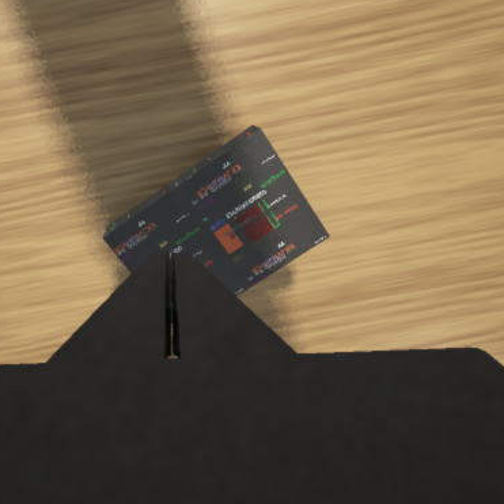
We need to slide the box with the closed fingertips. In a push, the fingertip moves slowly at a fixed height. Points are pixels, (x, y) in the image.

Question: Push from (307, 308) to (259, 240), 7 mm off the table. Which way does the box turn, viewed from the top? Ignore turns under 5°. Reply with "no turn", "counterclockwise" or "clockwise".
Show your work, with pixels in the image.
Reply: In the image, it goes mostly up.
The center of mass is at (215, 230).
The push's line passes right of the center of mass.
Pushing up, right of the center of mass, turns it counterclockwise.
Answer: counterclockwise
